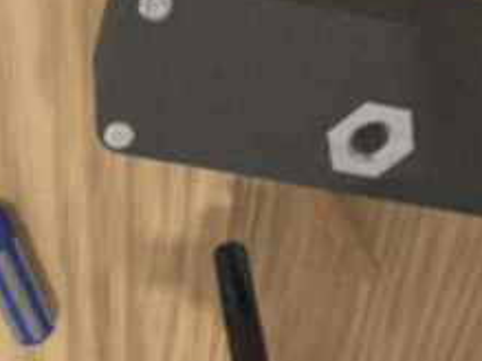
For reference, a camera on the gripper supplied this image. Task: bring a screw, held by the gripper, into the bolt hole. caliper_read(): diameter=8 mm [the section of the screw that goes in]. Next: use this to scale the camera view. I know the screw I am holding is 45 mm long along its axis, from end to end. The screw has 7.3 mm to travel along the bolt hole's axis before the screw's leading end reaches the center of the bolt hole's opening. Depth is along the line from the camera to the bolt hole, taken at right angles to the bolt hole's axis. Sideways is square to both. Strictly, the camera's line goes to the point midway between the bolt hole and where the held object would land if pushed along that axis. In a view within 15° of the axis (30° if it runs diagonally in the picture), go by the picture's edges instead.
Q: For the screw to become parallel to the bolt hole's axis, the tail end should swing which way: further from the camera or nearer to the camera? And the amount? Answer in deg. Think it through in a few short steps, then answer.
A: Leading end at (229, 251)
30 mm back along its center line: (248, 355)
If it were straight, that would be at (250, 344)
The difference has a component of 10.9 px further from the camera
At about 3.33 px/mm, that's 10.9 / 3.33 = 3.3 mm
Its tail end leans asin(3.3 / 30) = 6° that way, so its leading end points nearer to the camera
Answer: 6 degrees nearer
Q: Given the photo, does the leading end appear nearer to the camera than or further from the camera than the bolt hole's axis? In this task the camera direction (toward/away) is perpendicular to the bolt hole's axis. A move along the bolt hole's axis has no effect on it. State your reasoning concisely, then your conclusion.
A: Leading end at (229, 251), bolt hole at (371, 142)
Gap along the axis ≈ 7.3 mm
Pushed straight in, it lands at (225, 232)
Its miss has a component of 36.0 px further from the camera
Scale that way ≈ 3.43 px/mm
Offset = 36.0 / 3.43 = 10.5 mm
Answer: further
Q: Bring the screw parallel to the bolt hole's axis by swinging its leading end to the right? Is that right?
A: no
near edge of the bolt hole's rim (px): (368, 127)
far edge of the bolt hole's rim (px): (375, 156)
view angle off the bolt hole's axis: 37 degrees
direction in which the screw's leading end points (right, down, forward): [0.00, -0.75, 0.66]
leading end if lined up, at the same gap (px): (381, 160)
